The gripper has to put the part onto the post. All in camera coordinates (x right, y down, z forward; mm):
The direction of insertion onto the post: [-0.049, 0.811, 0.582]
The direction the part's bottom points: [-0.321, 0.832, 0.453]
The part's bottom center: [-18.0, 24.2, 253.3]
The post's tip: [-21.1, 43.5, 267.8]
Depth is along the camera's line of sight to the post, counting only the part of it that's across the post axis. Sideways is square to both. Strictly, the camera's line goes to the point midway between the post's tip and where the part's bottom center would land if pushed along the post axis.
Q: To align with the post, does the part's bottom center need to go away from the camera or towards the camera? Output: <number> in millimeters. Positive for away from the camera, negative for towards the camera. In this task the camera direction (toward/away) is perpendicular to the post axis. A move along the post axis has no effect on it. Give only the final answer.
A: 0.7
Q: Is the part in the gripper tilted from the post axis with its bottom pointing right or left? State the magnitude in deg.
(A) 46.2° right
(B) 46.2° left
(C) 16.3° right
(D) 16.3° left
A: D
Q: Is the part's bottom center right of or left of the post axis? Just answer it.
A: right
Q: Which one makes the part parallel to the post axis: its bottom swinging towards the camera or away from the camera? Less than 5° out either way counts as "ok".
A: away
